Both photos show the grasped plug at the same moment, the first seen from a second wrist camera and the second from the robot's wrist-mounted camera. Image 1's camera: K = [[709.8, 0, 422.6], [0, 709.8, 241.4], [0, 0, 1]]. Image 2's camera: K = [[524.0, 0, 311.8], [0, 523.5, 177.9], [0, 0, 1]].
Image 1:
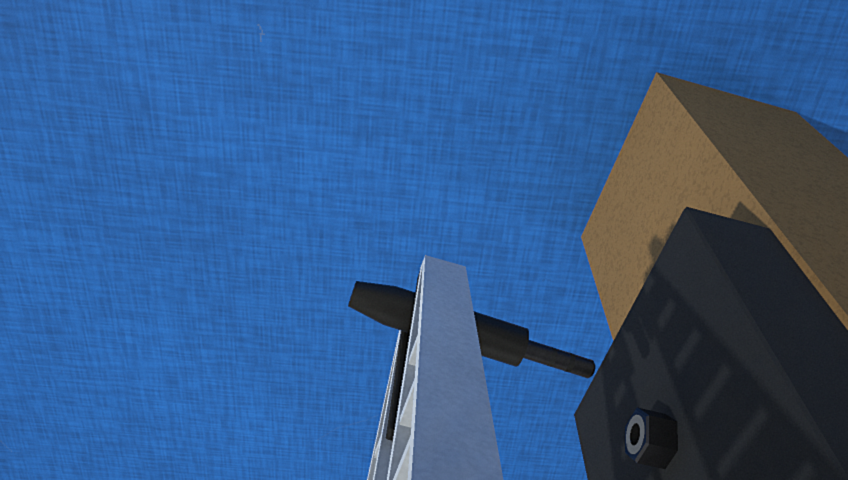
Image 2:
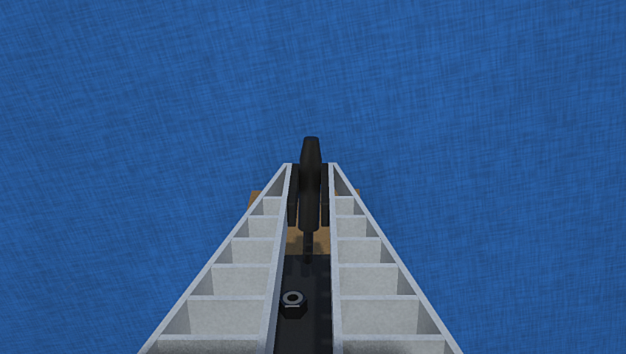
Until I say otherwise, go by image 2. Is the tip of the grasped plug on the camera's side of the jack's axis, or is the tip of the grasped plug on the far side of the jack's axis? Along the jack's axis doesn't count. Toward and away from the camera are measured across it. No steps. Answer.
Far side
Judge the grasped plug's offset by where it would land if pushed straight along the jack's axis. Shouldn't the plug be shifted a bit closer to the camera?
Yes
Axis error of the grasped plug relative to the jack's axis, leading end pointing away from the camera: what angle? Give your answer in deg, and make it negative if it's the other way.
-3
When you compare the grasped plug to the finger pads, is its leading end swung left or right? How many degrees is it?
2° left
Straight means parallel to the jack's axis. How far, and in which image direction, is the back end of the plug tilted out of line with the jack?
4° to the right
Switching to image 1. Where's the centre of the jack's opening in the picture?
(635, 434)
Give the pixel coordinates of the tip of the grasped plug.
(592, 370)
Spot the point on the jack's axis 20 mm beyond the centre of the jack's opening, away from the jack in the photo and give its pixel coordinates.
(528, 410)
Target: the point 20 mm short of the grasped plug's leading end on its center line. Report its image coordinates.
(490, 337)
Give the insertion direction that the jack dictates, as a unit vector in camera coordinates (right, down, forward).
[0.96, 0.24, 0.11]
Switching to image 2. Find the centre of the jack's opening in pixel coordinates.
(292, 297)
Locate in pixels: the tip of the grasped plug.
(307, 262)
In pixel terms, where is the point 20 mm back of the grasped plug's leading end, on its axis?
(309, 211)
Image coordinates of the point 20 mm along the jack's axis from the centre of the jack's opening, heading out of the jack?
(289, 249)
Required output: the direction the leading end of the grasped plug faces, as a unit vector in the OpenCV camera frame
[-0.03, 0.92, 0.39]
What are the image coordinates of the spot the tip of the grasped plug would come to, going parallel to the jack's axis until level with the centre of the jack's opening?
(308, 282)
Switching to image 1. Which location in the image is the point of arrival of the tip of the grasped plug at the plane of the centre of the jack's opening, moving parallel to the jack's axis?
(636, 380)
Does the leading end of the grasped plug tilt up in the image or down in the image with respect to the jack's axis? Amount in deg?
4° down
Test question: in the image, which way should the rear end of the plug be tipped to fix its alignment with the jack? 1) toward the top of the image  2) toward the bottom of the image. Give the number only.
2
